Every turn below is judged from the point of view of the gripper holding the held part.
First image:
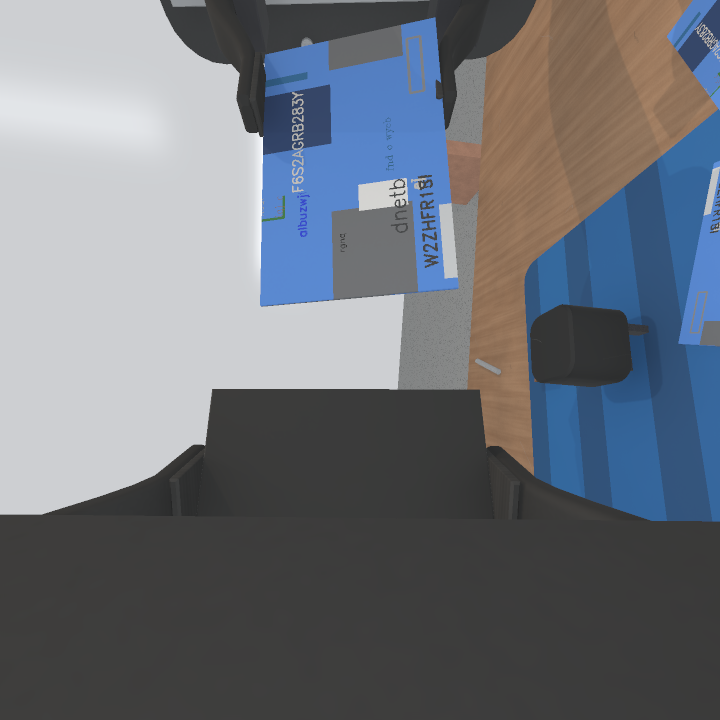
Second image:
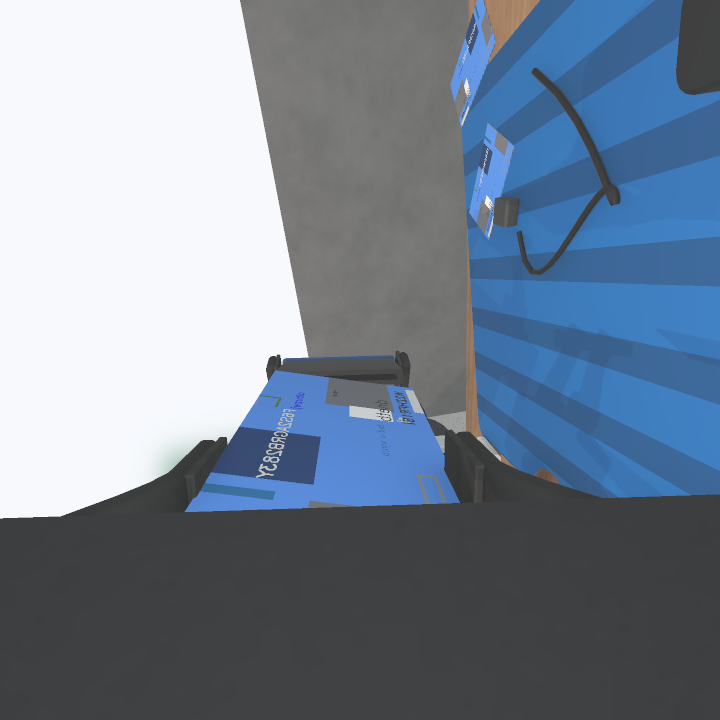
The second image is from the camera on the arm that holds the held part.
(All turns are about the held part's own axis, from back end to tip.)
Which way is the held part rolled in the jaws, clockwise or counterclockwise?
Clockwise
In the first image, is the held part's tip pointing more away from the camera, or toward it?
Toward
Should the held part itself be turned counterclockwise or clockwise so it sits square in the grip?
Counterclockwise
